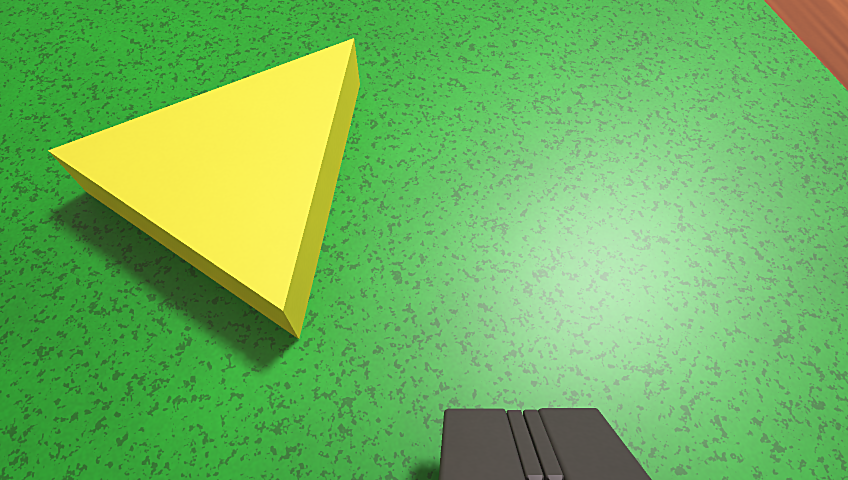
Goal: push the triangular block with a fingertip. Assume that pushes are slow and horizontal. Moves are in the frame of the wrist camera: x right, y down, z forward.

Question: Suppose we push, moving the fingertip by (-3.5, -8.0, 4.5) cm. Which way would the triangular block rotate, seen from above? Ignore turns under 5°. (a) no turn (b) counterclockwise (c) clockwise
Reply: b
